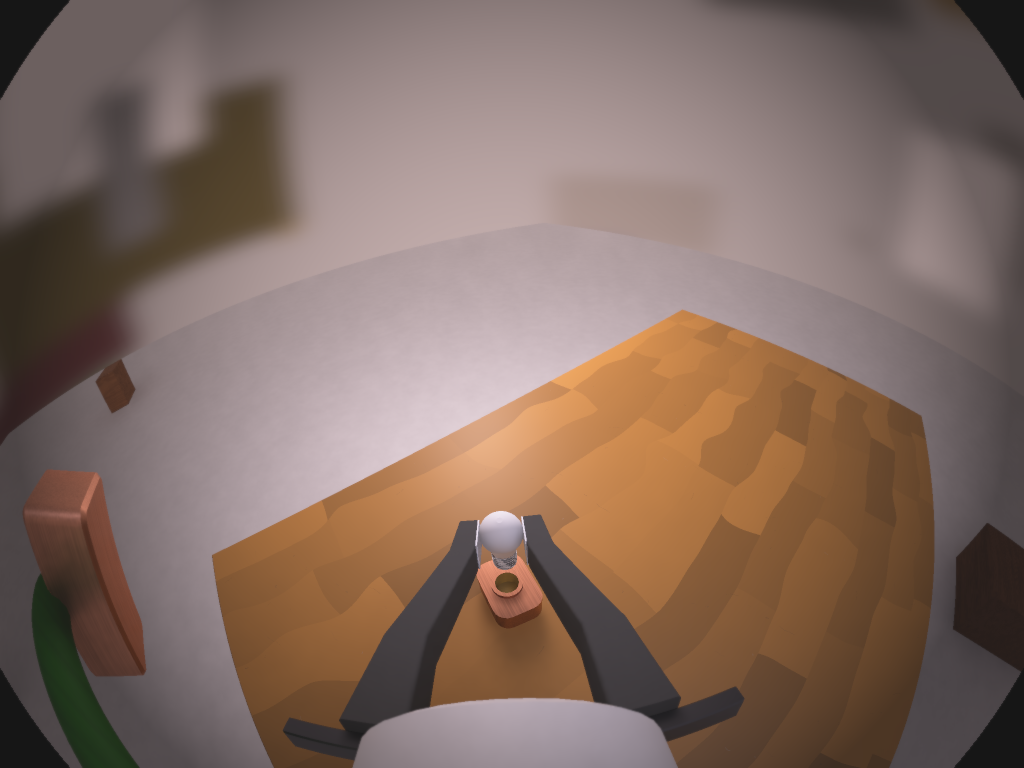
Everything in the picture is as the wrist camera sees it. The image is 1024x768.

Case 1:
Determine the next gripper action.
Shift the gripped part 1 mm left and 3 mm away from the camera. Then slide it straight in.
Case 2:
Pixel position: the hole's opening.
(506, 582)
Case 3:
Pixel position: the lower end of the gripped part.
(505, 560)
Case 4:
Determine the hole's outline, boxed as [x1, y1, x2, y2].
[495, 572, 518, 592]
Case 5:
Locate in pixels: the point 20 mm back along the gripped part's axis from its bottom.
(502, 541)
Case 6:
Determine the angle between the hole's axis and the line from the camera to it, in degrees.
26 degrees
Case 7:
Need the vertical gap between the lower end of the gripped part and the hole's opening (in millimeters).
36 mm
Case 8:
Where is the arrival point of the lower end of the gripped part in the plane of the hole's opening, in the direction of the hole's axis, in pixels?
(508, 586)
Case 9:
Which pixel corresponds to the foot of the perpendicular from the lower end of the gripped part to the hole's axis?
(503, 555)
